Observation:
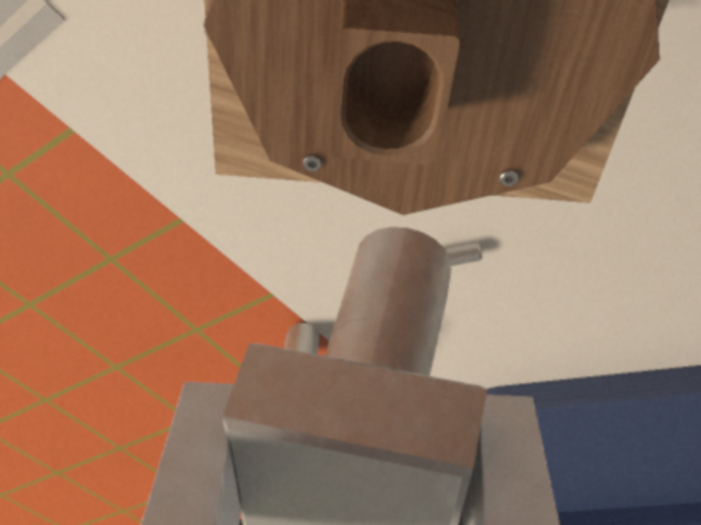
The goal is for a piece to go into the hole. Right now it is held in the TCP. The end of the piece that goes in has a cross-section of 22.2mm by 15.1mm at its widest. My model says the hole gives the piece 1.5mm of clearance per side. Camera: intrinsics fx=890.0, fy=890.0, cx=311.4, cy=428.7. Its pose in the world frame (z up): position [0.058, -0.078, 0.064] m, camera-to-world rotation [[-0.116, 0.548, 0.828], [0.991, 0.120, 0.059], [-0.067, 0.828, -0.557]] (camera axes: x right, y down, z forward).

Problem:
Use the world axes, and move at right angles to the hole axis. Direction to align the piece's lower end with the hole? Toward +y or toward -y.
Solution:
-y
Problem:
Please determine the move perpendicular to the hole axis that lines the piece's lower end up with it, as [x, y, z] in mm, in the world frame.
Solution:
[8.8, -1.3, 0.0]
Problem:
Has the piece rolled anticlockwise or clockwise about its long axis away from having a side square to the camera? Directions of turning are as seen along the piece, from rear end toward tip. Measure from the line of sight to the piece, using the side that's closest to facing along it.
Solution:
Anticlockwise
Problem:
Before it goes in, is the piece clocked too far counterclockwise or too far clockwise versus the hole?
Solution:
counterclockwise
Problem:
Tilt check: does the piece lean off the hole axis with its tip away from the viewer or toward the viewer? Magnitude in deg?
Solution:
Toward, 1°
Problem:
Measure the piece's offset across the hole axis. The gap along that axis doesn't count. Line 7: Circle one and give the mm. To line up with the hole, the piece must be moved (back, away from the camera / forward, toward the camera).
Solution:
Back, away from the camera, 8.4 mm
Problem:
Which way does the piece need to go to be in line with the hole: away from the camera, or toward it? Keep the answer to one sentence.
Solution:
It needs to go away from the camera.
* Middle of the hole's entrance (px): (391, 101)
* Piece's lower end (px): (403, 272)
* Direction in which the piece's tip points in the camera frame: [0.24, -0.82, 0.51]
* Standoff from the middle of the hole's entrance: 0.0557 m
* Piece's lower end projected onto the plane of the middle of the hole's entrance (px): (406, 63)
